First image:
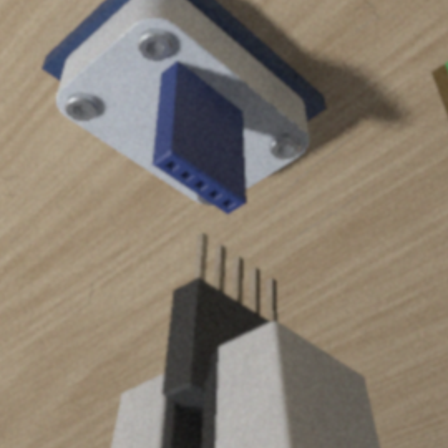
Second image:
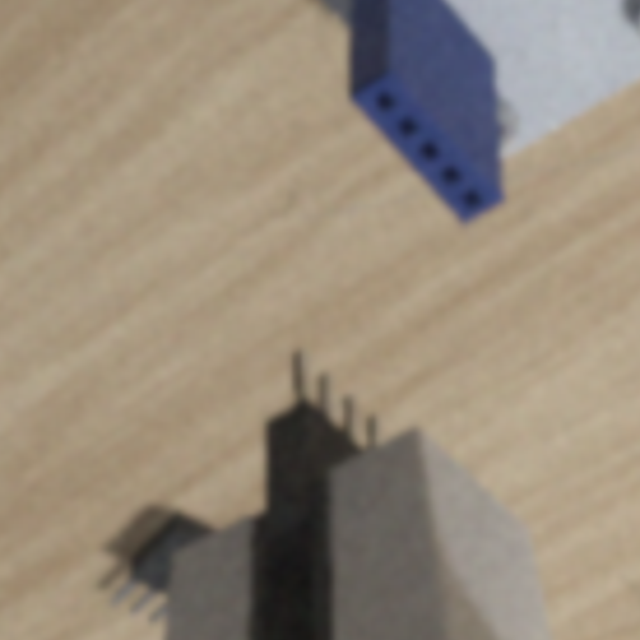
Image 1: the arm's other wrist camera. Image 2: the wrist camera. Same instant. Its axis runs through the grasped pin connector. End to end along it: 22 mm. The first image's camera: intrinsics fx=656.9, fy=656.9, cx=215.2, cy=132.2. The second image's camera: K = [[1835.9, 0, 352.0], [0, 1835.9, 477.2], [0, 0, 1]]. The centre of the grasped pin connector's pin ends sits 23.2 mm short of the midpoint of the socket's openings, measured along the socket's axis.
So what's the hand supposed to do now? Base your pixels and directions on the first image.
Swing the grasped pin connector's back end 3° to the right, pivoting on its leading end. Move the grasped pin connector 5.8 mm to the left and 11.0 mm away from the viewer. Then guide it straight in.
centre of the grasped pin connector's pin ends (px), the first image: (238, 258)
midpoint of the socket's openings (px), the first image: (200, 185)
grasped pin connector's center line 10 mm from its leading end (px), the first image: (236, 323)
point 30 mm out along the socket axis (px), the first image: (197, 343)
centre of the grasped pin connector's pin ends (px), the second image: (349, 398)
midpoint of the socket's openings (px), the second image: (427, 151)
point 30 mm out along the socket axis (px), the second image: (432, 365)
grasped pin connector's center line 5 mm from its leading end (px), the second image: (351, 437)
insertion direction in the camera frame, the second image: [0.02, -0.72, 0.70]
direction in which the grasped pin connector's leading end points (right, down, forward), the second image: [-0.03, -0.72, 0.69]
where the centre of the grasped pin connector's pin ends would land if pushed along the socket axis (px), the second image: (353, 236)
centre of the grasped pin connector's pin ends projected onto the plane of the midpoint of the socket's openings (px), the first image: (235, 141)
